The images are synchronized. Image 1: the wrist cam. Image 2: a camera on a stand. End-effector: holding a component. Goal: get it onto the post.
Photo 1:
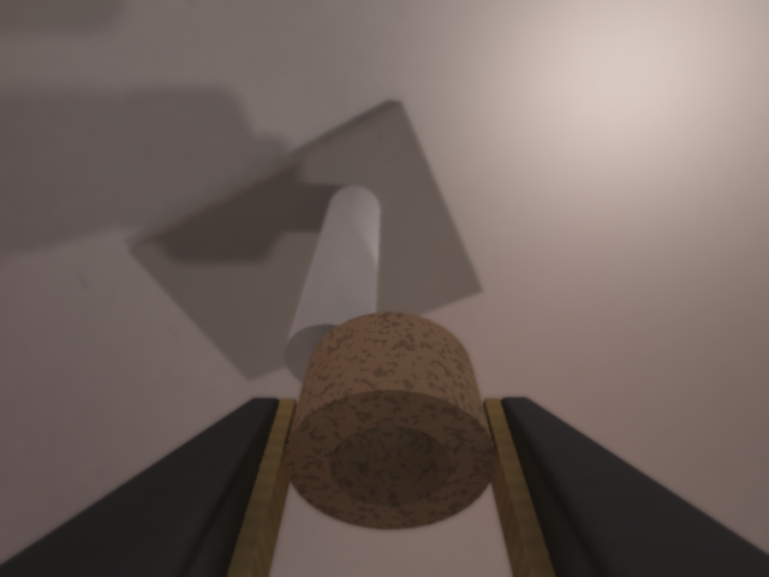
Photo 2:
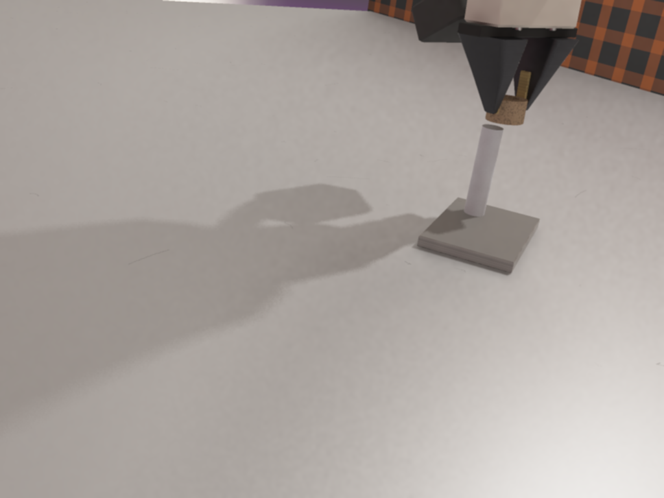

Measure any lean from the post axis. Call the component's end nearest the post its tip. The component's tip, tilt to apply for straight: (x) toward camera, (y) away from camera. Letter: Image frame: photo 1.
x
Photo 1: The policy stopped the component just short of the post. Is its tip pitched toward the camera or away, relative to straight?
Its tip is pitched away from the camera.
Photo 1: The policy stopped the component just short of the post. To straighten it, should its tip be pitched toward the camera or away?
Its tip should be pitched toward the camera.
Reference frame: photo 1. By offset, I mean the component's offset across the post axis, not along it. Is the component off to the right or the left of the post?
It's off to the right.
